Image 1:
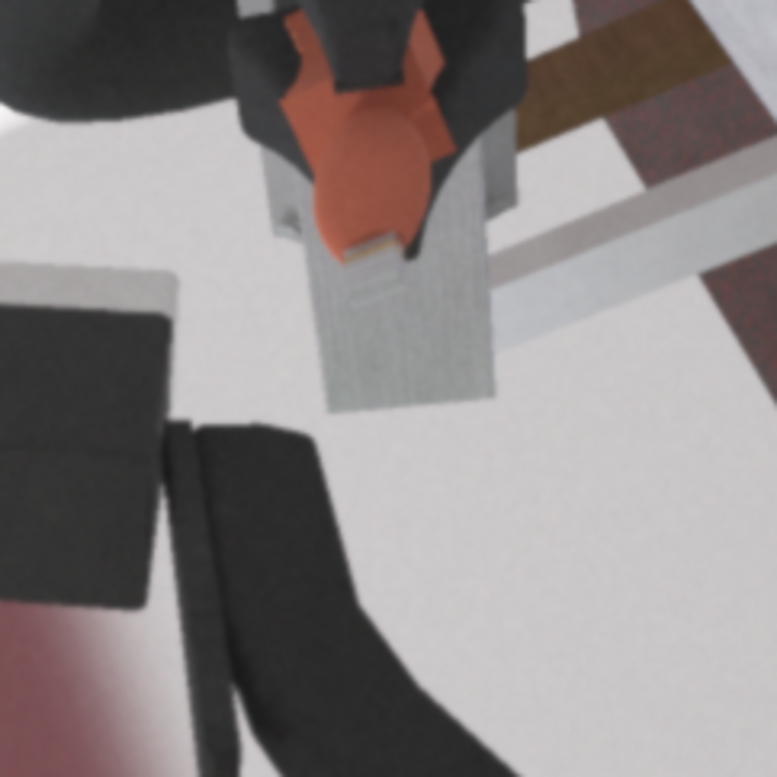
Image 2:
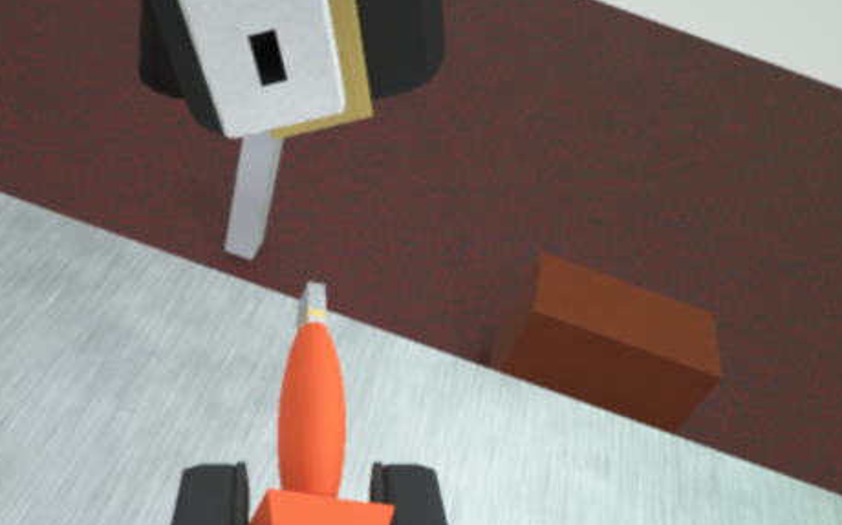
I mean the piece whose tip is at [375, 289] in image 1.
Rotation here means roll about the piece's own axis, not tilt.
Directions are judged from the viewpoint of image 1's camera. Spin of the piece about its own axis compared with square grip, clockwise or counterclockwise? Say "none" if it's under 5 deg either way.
counterclockwise

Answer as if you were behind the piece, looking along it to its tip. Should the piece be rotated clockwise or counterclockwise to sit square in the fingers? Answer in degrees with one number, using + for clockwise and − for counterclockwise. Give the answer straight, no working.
-17

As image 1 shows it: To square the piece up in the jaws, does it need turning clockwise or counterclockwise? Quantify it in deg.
17 deg clockwise

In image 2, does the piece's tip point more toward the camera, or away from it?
away

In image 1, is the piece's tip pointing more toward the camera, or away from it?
toward

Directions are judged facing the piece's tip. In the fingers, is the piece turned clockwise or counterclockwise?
counterclockwise
